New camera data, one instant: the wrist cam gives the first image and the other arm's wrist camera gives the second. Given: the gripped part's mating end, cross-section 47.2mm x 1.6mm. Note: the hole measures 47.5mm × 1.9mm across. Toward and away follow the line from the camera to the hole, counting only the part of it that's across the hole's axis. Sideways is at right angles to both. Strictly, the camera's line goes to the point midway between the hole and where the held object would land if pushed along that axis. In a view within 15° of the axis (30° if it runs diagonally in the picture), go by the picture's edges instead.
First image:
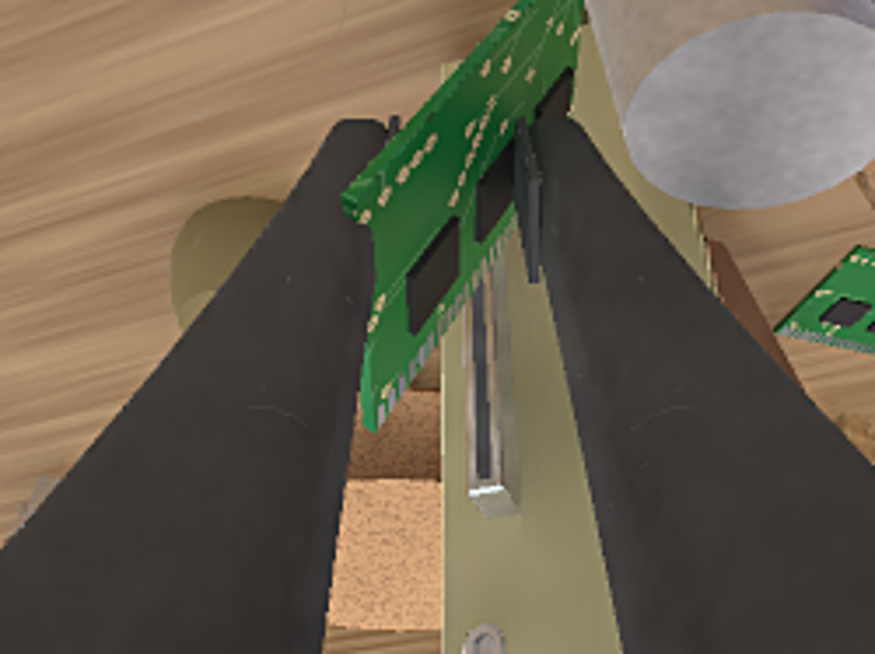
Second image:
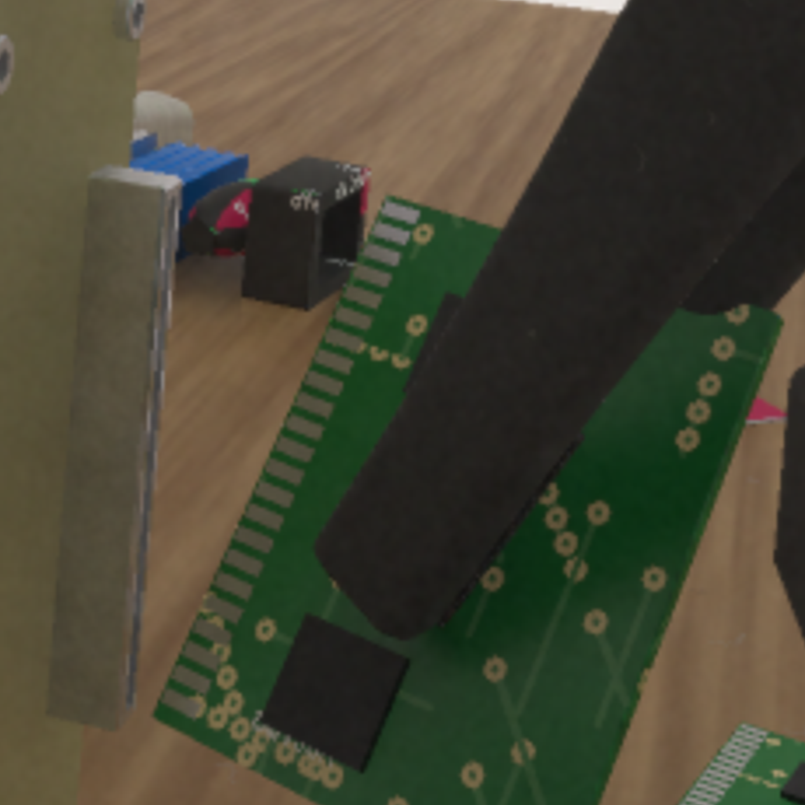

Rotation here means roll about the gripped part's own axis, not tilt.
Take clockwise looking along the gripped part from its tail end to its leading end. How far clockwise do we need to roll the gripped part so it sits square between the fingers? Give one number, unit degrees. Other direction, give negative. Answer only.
-32
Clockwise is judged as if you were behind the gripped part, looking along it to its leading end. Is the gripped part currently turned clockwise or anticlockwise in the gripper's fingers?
Clockwise
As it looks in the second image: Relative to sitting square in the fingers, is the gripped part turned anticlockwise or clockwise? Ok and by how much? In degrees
32° clockwise
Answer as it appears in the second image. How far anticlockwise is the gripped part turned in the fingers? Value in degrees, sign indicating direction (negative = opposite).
-32
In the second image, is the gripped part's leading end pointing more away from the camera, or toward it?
Away
